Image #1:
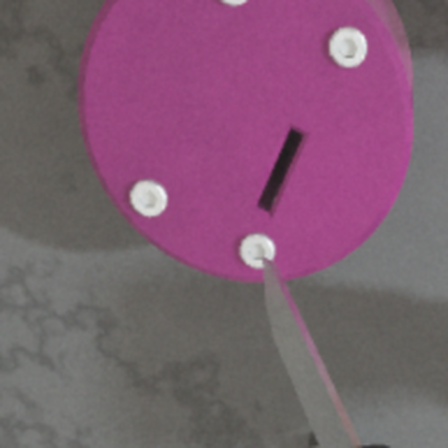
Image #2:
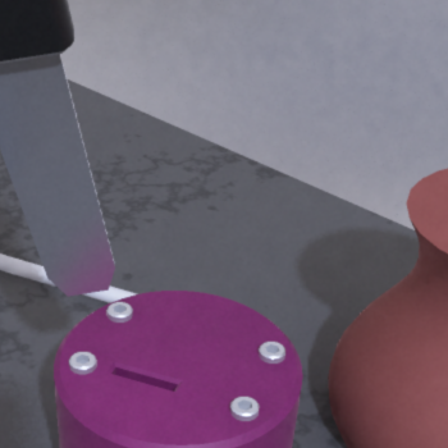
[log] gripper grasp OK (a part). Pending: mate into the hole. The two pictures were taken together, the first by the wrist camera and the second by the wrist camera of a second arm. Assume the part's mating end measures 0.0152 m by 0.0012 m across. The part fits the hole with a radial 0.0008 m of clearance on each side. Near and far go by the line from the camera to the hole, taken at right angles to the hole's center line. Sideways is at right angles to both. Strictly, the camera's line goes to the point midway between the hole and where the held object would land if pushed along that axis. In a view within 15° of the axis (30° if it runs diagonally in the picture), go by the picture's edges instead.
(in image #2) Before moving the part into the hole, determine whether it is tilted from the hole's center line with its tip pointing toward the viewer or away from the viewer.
Away
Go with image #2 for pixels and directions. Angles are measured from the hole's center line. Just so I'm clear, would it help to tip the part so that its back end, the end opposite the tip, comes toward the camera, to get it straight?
No
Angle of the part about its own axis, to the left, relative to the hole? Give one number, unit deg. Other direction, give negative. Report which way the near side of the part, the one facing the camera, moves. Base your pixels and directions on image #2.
-27
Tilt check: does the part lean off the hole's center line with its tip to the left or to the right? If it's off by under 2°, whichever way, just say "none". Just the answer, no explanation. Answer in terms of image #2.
Right
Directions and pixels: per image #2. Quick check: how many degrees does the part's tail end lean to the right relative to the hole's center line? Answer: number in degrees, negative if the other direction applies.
-8
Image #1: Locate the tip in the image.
(265, 281)
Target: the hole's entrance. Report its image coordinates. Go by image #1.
(279, 172)
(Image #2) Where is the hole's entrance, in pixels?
(144, 376)
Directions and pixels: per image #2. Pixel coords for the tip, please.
(87, 292)
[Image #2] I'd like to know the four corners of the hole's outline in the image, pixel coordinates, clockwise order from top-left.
(115, 364), (178, 381), (174, 388), (111, 371)
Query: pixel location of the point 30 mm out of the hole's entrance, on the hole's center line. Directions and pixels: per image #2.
(144, 277)
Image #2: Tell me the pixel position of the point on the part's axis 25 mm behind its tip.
(65, 220)
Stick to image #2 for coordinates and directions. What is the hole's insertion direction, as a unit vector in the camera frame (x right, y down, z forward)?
[-0.03, 0.75, 0.66]
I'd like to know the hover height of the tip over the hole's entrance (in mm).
25.7
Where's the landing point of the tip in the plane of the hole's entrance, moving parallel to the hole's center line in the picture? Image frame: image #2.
(91, 376)
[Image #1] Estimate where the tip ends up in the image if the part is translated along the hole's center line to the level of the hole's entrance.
(278, 238)
